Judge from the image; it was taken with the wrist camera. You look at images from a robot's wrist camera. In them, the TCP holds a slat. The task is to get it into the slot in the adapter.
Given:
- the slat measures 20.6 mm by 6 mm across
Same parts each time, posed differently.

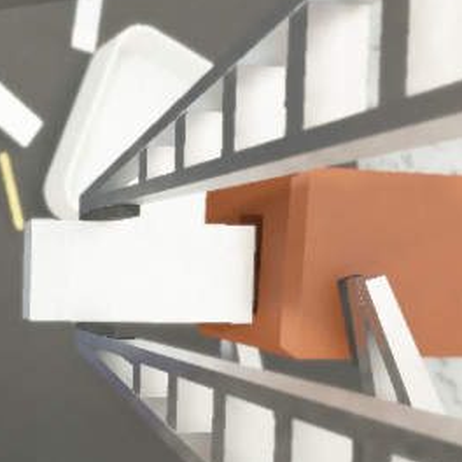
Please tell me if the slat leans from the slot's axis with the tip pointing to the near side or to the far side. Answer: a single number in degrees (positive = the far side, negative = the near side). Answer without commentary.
-3

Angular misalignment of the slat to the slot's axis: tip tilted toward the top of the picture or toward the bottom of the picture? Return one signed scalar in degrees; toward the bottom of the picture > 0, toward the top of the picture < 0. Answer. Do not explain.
0

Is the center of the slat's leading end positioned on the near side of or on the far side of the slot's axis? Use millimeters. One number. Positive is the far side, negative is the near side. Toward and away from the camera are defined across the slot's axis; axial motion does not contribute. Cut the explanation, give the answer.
-1

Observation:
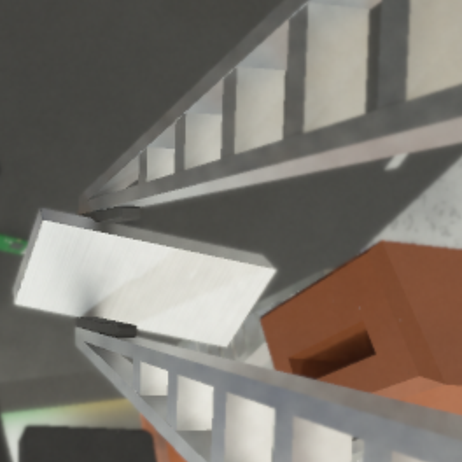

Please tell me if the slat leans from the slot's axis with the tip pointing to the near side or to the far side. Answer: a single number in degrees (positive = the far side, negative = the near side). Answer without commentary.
-3

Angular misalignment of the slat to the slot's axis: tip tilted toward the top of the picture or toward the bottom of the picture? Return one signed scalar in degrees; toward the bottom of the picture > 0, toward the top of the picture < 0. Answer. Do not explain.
6

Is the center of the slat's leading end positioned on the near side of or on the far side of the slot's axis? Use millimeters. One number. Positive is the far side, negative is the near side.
-2
